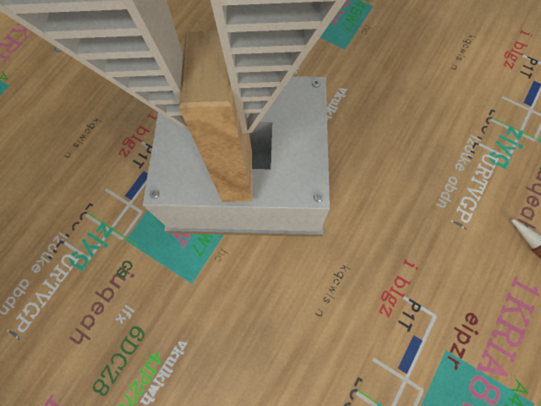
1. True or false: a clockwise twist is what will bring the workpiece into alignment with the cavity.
True
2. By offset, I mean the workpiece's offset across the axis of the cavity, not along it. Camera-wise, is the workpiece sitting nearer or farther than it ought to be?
nearer
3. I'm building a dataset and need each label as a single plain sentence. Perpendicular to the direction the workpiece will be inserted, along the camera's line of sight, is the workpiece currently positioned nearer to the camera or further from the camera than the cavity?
It is positioned nearer to the camera.
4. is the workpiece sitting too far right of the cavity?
no
